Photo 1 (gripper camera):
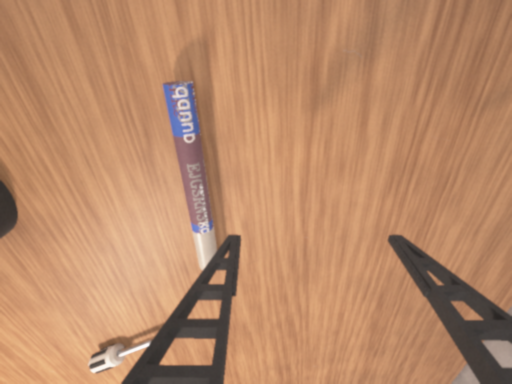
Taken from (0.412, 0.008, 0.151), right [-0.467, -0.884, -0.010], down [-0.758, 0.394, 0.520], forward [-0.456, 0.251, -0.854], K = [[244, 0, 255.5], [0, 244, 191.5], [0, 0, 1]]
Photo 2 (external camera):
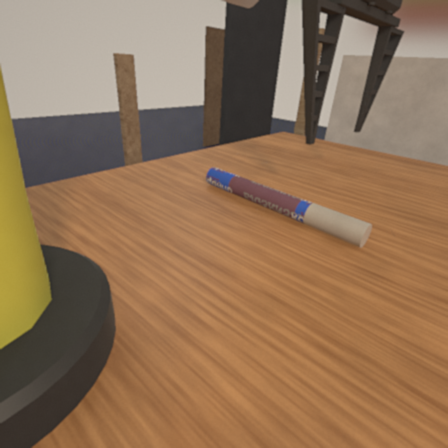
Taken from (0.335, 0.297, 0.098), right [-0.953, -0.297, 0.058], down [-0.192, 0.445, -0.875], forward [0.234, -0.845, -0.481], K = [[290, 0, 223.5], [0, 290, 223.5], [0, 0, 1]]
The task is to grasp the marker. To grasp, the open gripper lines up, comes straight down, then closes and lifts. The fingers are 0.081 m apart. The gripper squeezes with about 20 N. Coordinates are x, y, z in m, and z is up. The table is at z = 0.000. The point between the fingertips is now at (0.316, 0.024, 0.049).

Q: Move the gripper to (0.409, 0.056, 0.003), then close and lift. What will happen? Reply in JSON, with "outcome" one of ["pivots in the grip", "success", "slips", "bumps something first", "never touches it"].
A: {"outcome": "success"}
